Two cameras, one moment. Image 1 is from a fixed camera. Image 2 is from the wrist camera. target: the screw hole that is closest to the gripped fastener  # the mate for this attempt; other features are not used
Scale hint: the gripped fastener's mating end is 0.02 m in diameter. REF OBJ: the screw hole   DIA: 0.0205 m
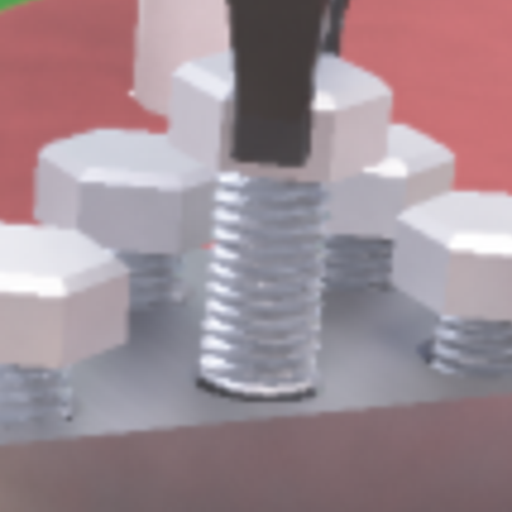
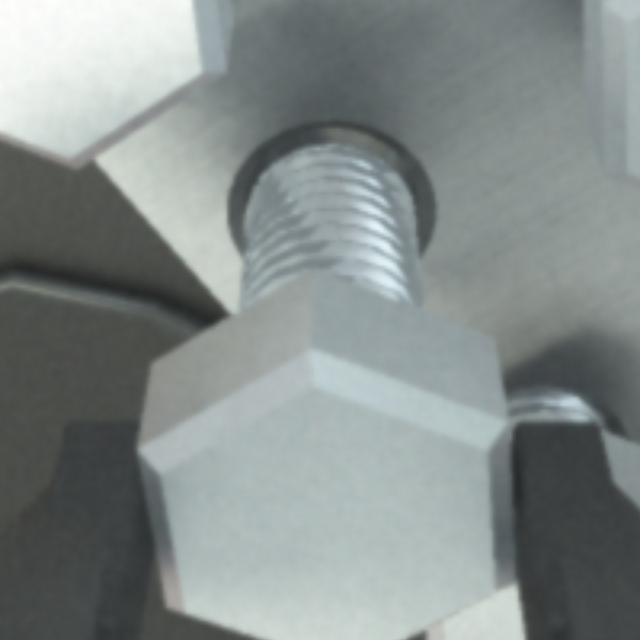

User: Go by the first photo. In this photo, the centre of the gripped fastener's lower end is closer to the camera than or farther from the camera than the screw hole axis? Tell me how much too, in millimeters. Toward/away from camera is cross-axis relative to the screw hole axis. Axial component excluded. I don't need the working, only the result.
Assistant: closer, 0.1 mm
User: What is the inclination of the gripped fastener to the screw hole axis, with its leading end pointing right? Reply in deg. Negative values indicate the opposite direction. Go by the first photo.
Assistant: 0
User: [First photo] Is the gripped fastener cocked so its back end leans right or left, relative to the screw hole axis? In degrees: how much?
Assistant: 0°
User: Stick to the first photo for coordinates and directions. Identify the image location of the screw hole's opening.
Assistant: (257, 378)
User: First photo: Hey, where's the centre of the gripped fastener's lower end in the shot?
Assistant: (257, 377)
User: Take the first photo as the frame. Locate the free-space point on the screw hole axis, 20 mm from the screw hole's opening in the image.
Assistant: (267, 265)
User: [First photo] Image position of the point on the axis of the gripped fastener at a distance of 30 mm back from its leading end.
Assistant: (271, 206)
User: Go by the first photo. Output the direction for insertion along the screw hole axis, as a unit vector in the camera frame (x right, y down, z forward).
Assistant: [-0.08, 0.94, 0.34]
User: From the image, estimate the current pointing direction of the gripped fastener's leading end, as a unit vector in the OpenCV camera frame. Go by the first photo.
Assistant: [-0.08, 0.94, 0.34]
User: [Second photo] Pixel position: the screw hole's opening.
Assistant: (331, 213)
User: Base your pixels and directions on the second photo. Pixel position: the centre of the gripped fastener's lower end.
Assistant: (330, 214)
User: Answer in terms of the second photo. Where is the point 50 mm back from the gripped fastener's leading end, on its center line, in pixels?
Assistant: (331, 510)
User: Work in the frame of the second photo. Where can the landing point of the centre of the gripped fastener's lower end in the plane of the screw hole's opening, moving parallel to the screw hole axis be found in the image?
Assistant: (330, 213)
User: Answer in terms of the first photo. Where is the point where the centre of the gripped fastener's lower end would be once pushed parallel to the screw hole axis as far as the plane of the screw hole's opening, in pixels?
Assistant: (257, 378)
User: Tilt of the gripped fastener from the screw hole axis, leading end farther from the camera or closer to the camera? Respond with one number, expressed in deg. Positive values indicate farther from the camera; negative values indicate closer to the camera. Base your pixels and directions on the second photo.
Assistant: 0
